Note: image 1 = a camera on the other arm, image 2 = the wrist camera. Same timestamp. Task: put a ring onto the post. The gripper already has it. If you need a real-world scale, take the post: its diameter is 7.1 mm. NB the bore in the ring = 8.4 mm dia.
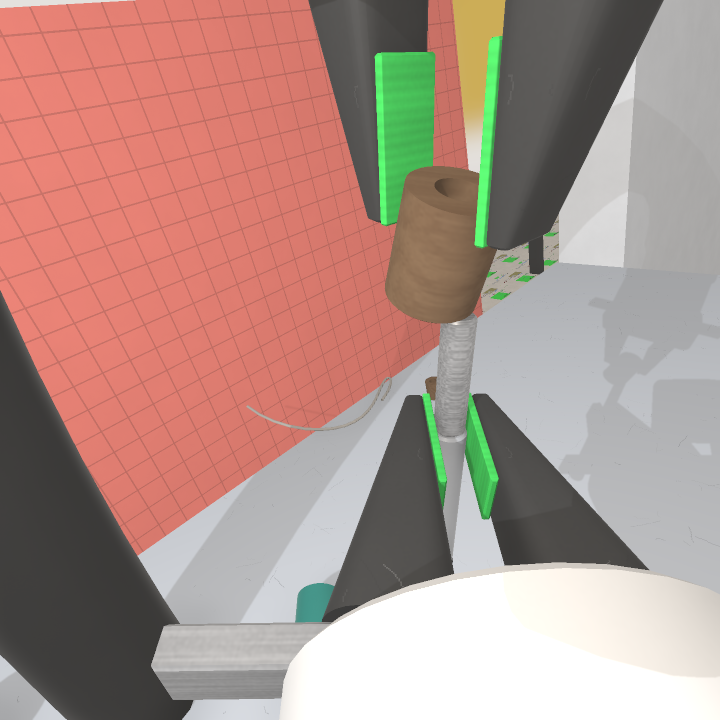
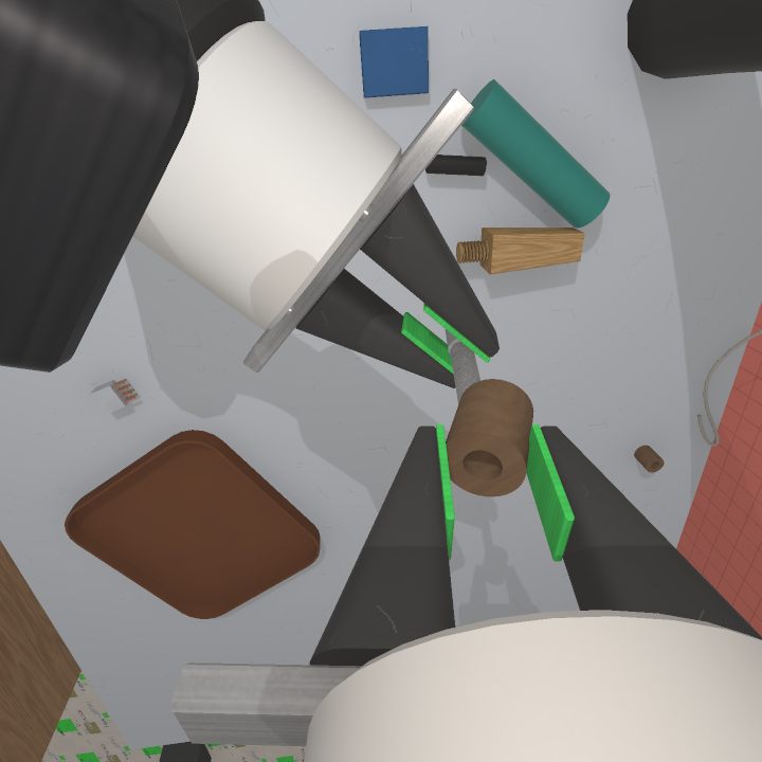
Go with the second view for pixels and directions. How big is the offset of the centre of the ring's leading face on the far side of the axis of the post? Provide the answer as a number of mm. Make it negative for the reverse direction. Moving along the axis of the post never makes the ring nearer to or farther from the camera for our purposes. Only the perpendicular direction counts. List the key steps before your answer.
The second view: leading end at x=495, y=409, post at x=473, y=409
The first view: leading end at x=430, y=294, post at x=459, y=314
Let g be the gap along the axis, d the offset away from the second view's camera, and s the offset to the right in the second view
s ≈ 5.6 mm
In the second view it looks 0.8 mm out along the axis: 0.66 g + 0.75 d - 0.02 s = 0.8
In the first view it looks 3.6 mm out along the axis: 0.92 g + 0.37 d + 0.14 s = 3.6
Solving: g = 4.0 mm, d = -2.3 mm
Final answer: -2.3

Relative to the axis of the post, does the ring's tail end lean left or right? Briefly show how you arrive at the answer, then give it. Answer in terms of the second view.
Leading end at x=495, y=409
20 mm back along its center line: x=483, y=461
If it were straight, that would be at x=510, y=469
The difference has a component of 25.1 px left
At about 4.71 px/mm, that's 25.1 / 4.71 = 5.3 mm
Its tail end leans asin(5.3 / 20) = 15° that way, so its leading end points right
Final answer: left

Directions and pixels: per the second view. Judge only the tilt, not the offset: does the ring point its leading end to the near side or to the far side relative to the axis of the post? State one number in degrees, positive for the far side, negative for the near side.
9

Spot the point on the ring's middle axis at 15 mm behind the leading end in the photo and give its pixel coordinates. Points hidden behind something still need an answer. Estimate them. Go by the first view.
x=449, y=224

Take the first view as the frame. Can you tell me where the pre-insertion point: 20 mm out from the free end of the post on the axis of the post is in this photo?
x=469, y=210

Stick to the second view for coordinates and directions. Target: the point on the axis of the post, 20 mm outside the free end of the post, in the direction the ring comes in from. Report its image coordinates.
x=484, y=467

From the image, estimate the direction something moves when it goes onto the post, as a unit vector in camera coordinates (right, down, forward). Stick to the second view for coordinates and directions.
[0.03, -0.60, 0.80]

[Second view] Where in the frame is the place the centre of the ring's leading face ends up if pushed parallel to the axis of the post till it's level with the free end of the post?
x=493, y=399

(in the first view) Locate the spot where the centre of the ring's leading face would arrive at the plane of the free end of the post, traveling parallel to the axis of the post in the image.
x=429, y=312

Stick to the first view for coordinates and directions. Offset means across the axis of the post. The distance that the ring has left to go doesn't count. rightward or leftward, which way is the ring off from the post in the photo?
leftward
